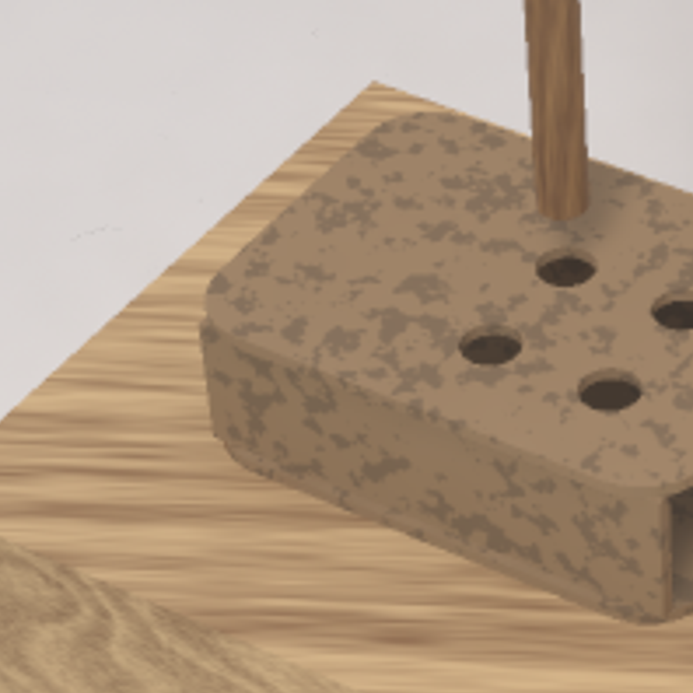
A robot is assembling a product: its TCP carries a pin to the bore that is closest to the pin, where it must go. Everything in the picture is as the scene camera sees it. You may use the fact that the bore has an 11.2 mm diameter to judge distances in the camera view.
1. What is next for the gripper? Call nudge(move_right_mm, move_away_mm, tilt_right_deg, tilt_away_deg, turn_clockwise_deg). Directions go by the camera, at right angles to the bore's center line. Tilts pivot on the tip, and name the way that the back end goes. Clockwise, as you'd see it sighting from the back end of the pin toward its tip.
nudge(0.0, 0.0, 0, 0, 0)
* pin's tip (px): [563, 208]
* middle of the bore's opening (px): [566, 266]
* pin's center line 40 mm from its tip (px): [552, 22]
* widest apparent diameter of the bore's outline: 63 px
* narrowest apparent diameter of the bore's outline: 40 px
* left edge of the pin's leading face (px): [542, 209]
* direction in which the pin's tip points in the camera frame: [-0.01, 0.80, 0.60]
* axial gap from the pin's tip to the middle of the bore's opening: 13.2 mm
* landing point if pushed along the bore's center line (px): [566, 266]
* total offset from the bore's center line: 0.0 mm
